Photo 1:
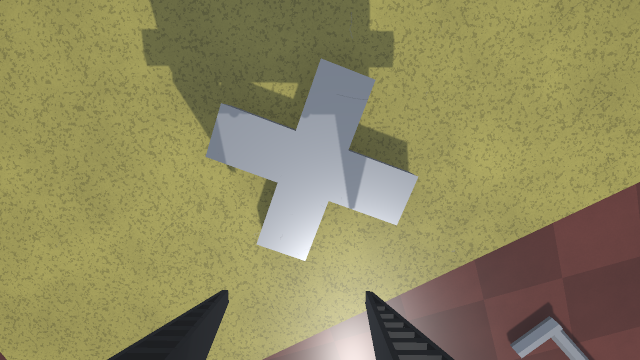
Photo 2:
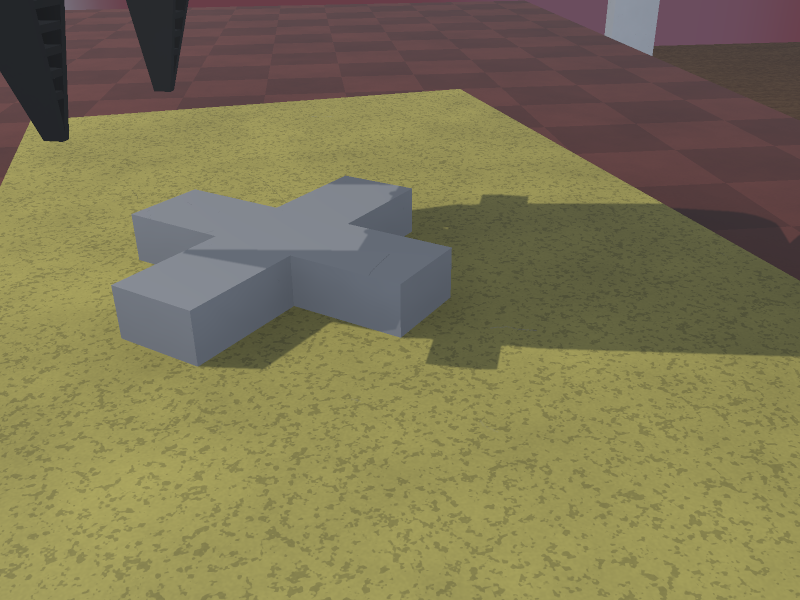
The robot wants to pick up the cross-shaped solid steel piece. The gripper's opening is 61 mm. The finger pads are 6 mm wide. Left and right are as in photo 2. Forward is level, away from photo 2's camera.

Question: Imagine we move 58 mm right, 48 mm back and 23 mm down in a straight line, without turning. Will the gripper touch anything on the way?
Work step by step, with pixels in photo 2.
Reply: Path of the gripper's tip: (116, 112) to (288, 238)
Height above the table: 49 mm to 26 mm
Nothing is in the way.
Answer: No.
